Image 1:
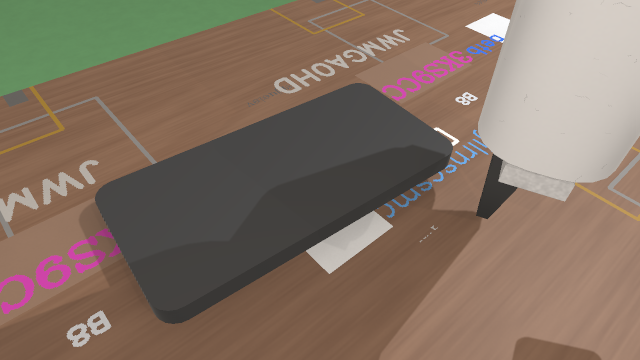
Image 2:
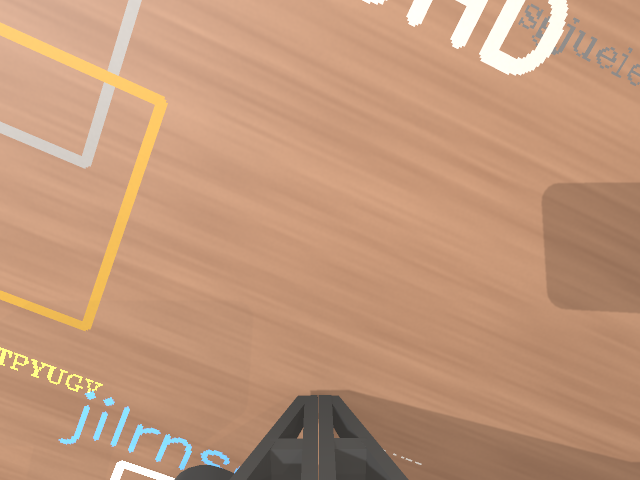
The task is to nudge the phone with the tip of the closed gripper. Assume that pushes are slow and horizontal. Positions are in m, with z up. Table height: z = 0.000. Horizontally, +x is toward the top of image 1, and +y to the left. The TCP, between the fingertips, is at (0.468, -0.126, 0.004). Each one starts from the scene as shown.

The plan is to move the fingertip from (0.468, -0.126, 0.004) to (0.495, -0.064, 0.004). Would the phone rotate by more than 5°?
Yes.

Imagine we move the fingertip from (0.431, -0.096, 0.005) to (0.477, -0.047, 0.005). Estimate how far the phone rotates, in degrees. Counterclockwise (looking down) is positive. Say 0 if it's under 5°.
0

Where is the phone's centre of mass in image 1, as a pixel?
(288, 174)

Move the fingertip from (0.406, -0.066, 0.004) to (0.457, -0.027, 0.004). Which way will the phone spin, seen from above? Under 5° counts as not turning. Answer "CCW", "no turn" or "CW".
CW

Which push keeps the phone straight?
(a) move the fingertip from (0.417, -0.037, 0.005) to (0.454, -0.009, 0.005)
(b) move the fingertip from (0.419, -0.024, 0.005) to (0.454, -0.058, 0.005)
(b)

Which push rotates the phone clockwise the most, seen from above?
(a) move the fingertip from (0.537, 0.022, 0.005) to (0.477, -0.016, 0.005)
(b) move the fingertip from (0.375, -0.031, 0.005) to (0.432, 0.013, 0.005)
(b)
